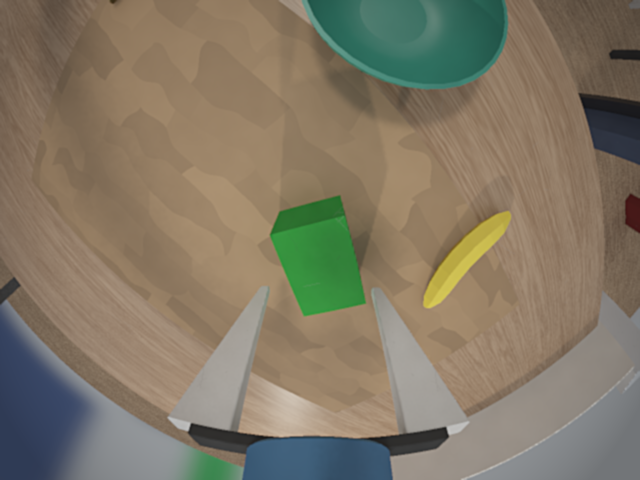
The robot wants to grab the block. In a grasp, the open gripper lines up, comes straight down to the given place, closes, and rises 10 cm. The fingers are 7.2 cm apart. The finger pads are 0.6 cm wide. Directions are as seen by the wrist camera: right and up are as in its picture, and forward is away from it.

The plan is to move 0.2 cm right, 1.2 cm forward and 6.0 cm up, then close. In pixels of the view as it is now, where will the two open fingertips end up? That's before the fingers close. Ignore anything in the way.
(274, 205) and (370, 207)

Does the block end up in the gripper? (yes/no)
no

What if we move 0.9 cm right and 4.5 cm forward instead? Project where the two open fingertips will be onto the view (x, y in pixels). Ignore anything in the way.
(290, 279) and (372, 280)

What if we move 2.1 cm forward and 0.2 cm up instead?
(274, 281) and (366, 282)

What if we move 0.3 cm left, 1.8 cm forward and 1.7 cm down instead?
(270, 306) and (362, 307)

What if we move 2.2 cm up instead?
(269, 258) and (372, 259)
